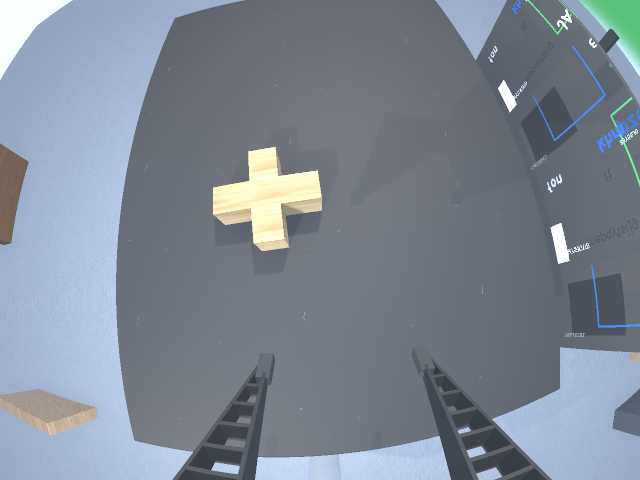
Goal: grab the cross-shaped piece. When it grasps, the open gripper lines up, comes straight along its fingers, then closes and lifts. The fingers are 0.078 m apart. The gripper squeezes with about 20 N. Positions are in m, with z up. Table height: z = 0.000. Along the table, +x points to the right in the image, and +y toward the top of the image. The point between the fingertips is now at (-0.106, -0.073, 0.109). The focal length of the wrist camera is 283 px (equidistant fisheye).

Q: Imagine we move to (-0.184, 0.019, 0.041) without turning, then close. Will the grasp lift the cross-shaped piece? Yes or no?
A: No
